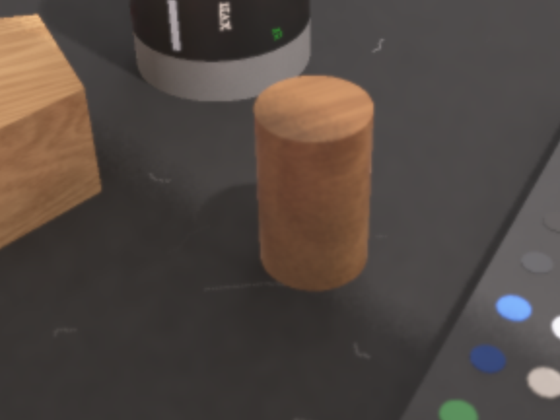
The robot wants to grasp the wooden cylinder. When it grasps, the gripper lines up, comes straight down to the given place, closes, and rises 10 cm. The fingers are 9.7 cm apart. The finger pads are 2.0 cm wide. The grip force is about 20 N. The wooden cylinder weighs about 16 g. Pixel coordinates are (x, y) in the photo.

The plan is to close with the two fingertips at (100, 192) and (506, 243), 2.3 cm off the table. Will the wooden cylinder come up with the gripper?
Yes
